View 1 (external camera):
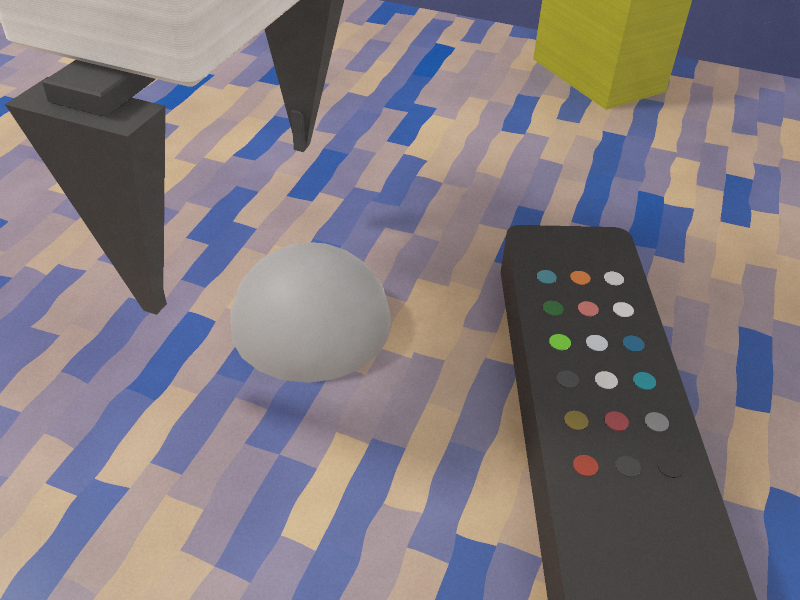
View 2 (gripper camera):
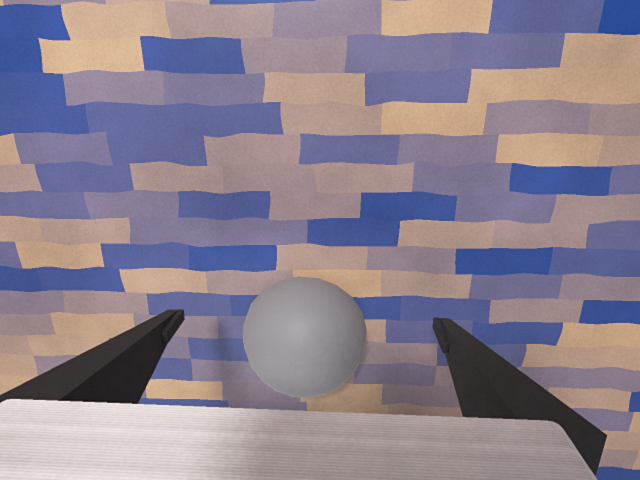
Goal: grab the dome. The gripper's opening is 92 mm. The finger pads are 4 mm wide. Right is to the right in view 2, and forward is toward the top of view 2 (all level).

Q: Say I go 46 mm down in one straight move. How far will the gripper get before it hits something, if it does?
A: About 36 mm
